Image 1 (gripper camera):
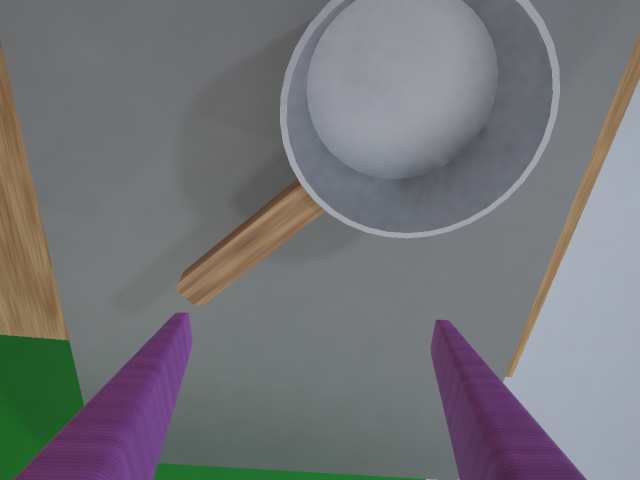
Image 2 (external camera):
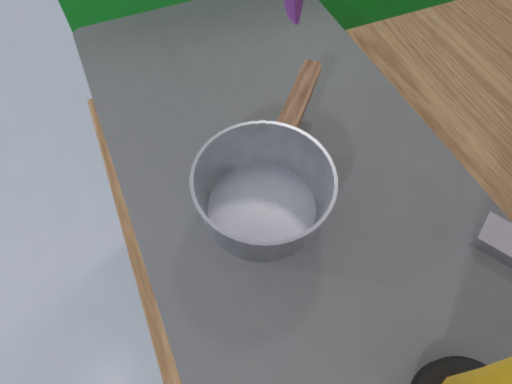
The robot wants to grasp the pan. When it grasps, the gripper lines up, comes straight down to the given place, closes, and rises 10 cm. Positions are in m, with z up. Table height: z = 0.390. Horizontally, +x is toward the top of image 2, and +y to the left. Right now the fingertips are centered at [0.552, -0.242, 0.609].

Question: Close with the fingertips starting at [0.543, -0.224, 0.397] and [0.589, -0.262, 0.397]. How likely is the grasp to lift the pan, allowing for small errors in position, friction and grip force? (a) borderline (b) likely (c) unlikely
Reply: b
